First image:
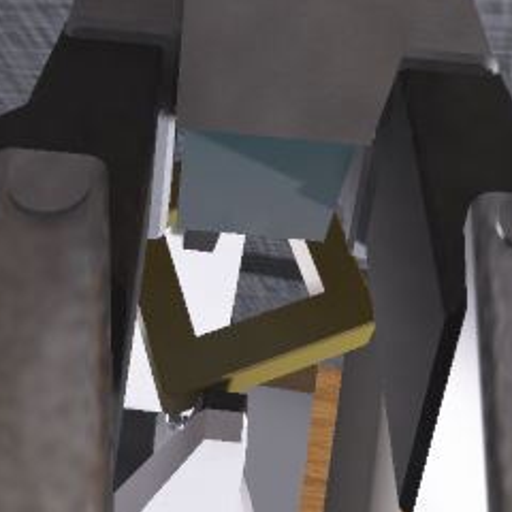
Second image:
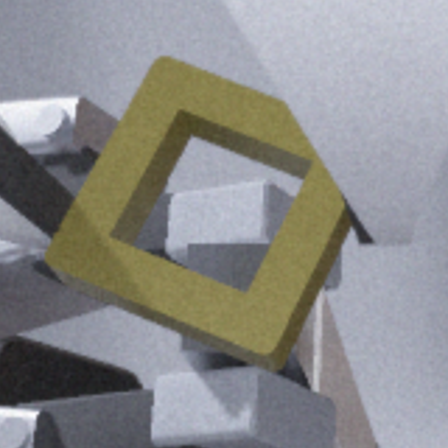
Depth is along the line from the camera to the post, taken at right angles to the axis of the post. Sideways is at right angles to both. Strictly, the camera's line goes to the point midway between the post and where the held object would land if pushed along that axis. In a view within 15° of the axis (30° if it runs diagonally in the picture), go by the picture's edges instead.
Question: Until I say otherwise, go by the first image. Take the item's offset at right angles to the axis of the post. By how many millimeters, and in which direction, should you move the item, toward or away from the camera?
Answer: 2.1 mm toward the camera
